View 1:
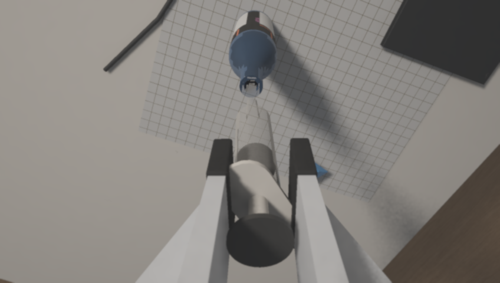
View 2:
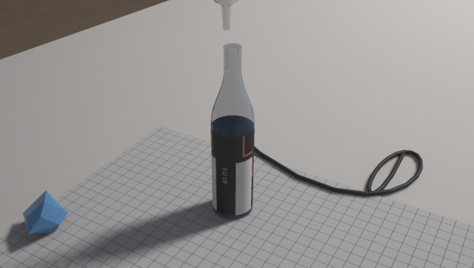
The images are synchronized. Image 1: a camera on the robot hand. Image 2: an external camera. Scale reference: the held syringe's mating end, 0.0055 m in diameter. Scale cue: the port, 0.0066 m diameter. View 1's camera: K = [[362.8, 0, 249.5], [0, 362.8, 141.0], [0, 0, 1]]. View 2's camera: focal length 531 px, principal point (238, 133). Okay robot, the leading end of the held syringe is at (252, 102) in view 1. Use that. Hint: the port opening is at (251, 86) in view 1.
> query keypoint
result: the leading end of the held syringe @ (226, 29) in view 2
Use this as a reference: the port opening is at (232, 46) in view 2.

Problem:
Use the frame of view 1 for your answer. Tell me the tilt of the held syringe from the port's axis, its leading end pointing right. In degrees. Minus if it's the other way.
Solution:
-2
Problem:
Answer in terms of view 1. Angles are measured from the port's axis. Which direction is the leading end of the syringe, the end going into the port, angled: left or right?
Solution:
left
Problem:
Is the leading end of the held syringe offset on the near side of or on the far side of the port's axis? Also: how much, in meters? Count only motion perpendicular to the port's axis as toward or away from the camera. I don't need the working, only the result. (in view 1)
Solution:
0.003 m to the far side
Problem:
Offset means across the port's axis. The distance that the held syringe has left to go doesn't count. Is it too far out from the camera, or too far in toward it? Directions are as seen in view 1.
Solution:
Too far out from the camera, 3 mm.
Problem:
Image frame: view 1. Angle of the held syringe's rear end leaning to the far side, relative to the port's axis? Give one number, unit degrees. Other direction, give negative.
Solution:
+1
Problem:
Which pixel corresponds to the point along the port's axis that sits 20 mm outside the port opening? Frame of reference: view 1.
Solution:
(250, 103)
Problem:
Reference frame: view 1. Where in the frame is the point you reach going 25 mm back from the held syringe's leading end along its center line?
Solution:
(253, 129)
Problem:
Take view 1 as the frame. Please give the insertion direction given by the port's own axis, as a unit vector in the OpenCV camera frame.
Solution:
[0.02, -0.48, 0.88]
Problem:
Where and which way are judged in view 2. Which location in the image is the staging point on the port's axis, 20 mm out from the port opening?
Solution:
(232, 13)
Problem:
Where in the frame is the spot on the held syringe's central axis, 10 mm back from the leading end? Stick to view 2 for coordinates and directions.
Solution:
(226, 12)
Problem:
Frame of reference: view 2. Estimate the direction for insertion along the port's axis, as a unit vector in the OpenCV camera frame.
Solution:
[-0.01, 0.86, 0.51]
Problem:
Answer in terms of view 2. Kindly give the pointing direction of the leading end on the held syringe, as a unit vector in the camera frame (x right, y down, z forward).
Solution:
[0.02, 0.84, 0.54]
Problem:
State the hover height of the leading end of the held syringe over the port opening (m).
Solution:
0.011
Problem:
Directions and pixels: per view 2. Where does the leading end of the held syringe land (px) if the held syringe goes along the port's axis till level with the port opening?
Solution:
(226, 46)
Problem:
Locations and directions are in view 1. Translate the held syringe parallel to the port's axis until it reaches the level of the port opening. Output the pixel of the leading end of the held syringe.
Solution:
(252, 93)
